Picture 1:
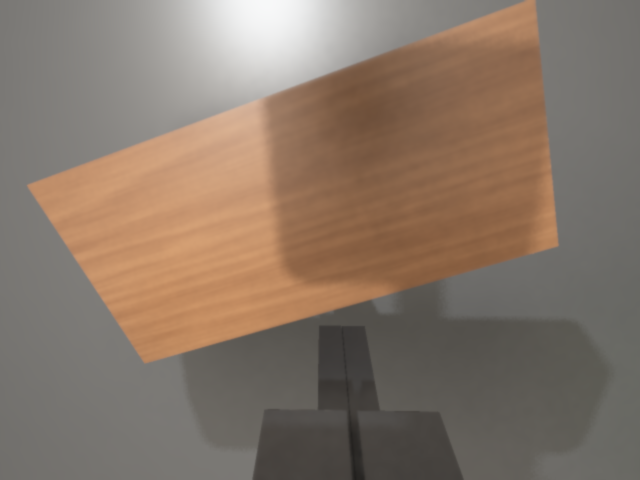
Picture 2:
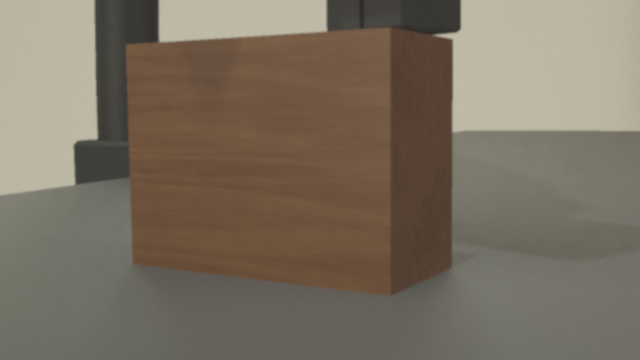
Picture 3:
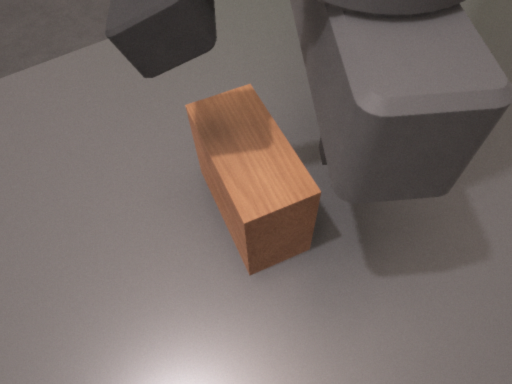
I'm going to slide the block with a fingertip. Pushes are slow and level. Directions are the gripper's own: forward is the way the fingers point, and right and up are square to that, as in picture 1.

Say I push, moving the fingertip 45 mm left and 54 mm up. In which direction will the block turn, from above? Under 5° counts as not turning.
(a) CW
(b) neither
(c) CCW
a
